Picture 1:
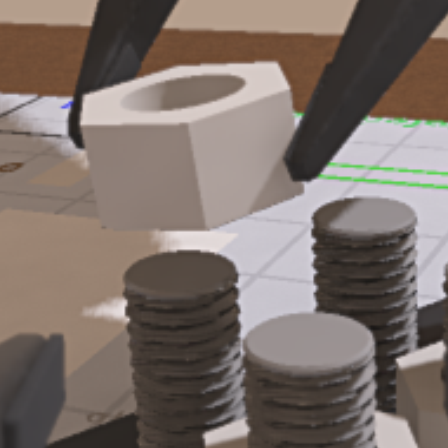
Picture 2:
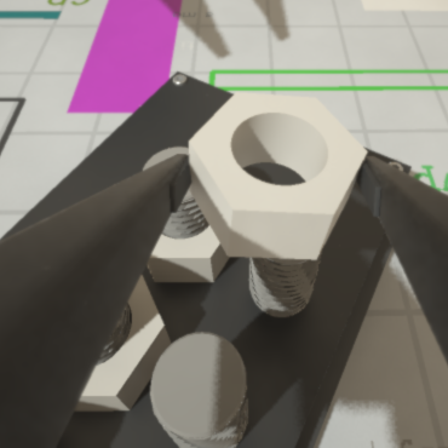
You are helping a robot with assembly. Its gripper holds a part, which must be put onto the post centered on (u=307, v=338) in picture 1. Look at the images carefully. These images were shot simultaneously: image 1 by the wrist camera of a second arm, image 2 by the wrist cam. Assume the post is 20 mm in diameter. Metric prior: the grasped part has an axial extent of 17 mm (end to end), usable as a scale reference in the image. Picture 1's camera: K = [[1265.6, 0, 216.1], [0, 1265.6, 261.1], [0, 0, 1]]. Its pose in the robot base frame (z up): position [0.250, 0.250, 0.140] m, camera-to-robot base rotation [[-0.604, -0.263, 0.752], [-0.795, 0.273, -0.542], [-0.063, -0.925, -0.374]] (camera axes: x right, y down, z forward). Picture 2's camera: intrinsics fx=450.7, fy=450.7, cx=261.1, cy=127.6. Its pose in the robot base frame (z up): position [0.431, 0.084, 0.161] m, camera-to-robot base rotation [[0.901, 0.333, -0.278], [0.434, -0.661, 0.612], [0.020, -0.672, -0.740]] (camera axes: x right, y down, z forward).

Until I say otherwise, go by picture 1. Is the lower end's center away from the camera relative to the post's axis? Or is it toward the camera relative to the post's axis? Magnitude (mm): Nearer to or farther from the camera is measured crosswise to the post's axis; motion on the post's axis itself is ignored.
away, 27 mm
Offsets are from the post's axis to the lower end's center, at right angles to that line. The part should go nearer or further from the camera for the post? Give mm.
Nearer, 27 mm.
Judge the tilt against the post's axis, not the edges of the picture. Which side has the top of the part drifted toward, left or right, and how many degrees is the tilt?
Left, 6°
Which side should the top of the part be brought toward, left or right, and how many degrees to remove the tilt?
Right, 6°
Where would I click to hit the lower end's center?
[200, 193]
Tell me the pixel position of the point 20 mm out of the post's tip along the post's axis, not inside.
[302, 209]
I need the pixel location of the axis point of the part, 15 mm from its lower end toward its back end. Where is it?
[184, 104]
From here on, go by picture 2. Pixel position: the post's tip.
[176, 172]
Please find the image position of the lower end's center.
[269, 195]
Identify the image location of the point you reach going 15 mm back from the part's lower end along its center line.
[278, 152]
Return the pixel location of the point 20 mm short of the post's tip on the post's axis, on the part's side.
[166, 123]
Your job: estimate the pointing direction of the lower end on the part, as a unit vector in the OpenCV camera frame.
[-0.11, 0.70, 0.71]
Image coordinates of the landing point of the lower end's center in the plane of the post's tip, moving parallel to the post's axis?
[268, 226]
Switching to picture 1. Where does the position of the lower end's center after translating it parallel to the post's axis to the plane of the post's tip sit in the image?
[206, 274]
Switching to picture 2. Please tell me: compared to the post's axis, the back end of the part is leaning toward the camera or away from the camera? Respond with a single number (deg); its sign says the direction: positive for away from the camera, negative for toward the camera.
+2
